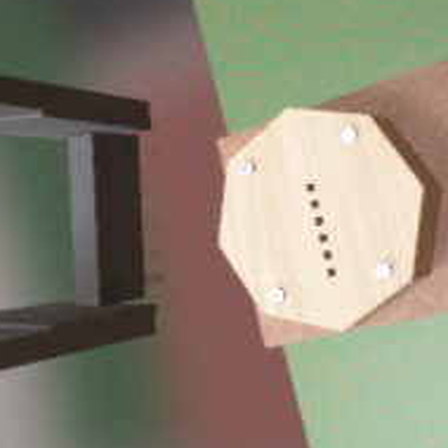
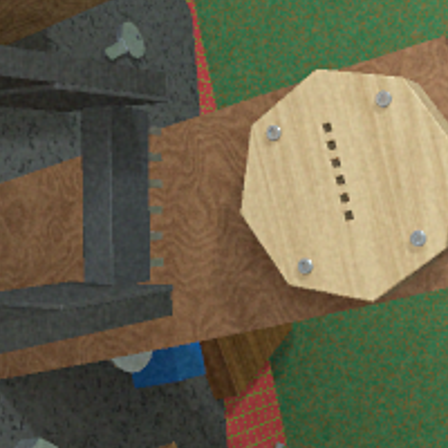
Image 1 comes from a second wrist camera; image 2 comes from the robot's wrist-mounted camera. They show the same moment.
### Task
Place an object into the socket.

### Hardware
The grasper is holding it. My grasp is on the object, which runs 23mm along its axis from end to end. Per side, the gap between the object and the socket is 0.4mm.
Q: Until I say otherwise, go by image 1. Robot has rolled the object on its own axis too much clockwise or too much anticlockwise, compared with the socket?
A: clockwise

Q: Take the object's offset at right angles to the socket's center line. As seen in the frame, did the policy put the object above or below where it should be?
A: Above

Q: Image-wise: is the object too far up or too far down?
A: Too far up

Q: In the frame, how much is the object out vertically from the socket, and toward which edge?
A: 6 mm, toward the top edge

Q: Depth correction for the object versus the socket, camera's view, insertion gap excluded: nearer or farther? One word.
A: farther

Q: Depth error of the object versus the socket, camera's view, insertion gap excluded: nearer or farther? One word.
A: nearer
